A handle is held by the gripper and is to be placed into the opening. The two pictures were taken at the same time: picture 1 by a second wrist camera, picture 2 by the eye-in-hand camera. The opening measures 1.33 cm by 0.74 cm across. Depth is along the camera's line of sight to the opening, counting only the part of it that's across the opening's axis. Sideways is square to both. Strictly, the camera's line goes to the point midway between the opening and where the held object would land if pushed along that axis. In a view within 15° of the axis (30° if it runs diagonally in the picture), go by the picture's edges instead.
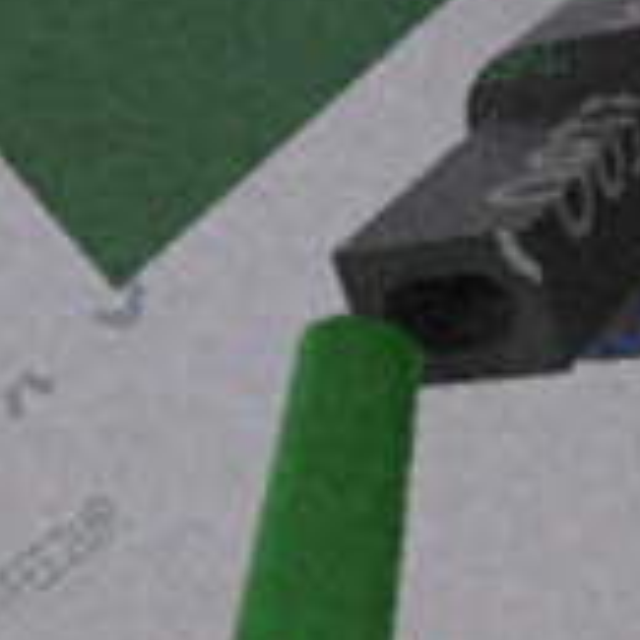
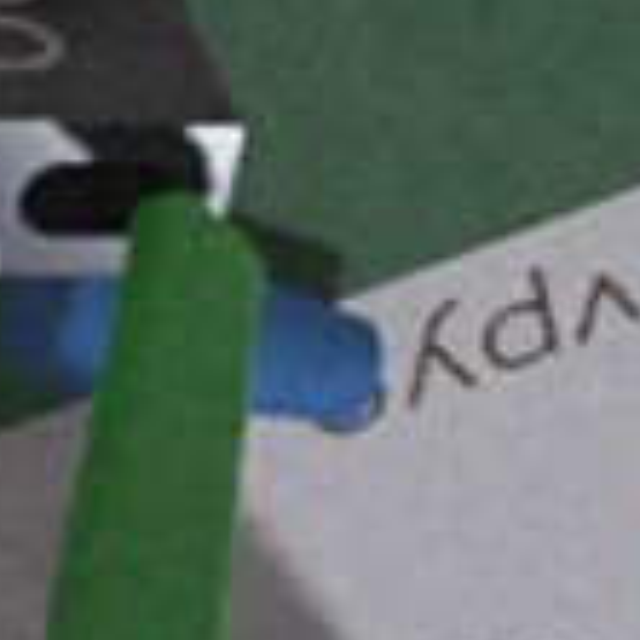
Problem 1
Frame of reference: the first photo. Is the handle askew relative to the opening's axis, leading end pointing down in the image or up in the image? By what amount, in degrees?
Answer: 16.2 degrees up
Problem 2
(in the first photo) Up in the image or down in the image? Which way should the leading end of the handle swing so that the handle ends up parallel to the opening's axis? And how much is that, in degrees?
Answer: 16.2 degrees down
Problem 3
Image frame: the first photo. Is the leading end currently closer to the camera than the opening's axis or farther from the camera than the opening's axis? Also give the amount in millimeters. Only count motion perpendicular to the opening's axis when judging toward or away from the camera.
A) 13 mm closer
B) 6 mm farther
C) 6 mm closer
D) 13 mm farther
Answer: B
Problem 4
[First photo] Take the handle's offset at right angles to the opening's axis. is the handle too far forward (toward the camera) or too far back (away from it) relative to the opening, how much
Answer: too far back, 6 mm
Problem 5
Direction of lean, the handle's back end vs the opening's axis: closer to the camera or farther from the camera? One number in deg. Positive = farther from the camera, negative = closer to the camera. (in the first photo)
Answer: -13.8
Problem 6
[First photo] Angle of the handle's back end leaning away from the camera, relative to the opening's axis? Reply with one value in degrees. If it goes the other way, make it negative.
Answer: -13.8
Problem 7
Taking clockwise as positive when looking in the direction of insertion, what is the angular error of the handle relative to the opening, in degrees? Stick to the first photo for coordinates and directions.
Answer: 28.3°
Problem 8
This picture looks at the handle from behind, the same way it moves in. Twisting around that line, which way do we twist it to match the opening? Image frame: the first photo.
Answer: Counterclockwise.
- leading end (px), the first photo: (363, 331)
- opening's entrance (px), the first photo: (447, 313)
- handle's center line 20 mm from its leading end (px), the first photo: (345, 442)
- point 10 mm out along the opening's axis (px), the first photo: (402, 360)
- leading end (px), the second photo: (202, 225)
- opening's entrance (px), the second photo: (102, 200)
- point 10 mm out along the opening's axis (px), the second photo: (131, 278)
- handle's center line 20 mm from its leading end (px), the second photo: (180, 354)
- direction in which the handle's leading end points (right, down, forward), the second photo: [0.00, -0.49, 0.87]
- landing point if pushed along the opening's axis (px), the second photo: (193, 204)
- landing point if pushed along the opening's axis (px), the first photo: (376, 319)
